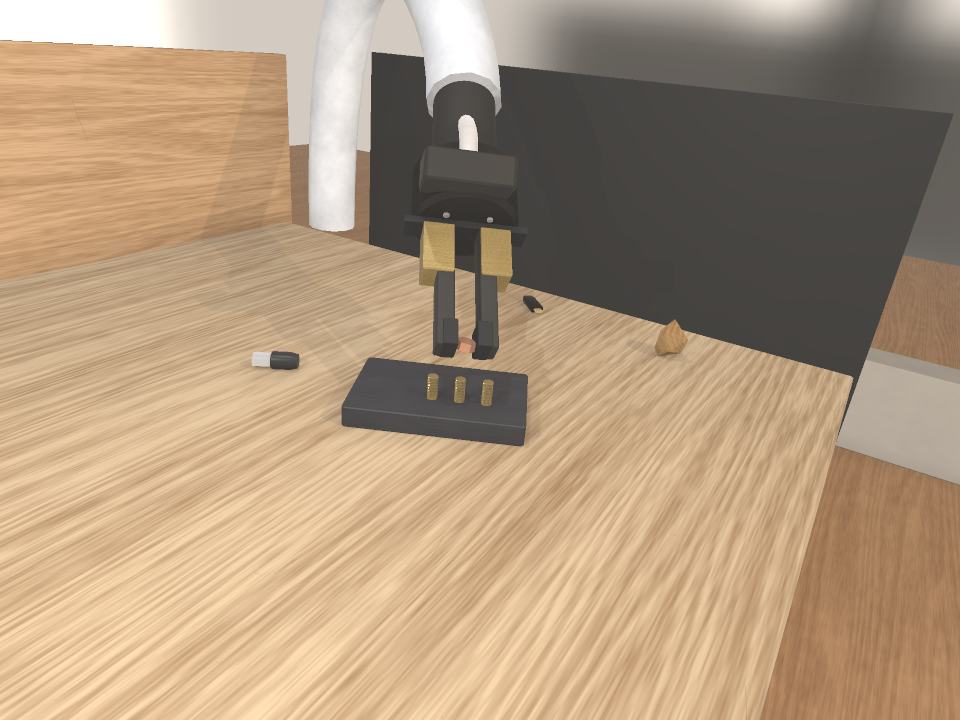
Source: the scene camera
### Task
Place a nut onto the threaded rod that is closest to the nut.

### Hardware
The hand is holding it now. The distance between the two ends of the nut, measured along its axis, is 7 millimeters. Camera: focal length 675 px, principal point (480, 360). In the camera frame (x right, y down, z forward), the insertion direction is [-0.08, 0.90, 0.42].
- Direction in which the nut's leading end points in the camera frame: [-0.28, 0.89, 0.35]
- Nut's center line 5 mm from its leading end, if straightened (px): (464, 343)

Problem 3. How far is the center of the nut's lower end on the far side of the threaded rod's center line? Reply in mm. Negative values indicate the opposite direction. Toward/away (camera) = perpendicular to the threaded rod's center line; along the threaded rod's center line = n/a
4.5

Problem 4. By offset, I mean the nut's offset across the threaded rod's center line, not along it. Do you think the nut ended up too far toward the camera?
No

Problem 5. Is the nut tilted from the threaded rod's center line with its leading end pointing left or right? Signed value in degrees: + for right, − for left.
-11

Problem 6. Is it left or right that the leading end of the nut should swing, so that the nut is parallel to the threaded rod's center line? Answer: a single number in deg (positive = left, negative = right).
-11
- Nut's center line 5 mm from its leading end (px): (466, 343)
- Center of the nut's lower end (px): (464, 349)
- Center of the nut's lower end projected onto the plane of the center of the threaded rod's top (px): (462, 375)
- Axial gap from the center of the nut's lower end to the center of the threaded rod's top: 21.5 mm

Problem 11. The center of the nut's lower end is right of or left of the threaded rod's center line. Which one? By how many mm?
1.0 mm right
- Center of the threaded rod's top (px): (460, 378)
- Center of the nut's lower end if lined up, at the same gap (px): (462, 351)
